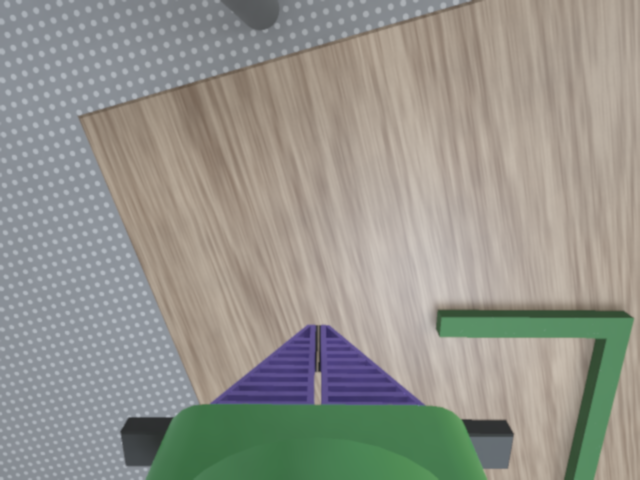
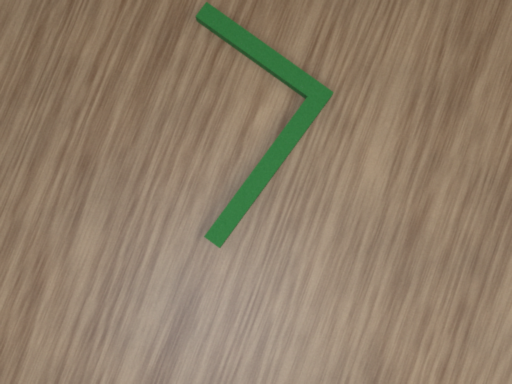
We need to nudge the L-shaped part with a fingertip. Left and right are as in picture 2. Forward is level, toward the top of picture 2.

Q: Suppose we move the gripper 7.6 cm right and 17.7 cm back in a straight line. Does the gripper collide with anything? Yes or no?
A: No
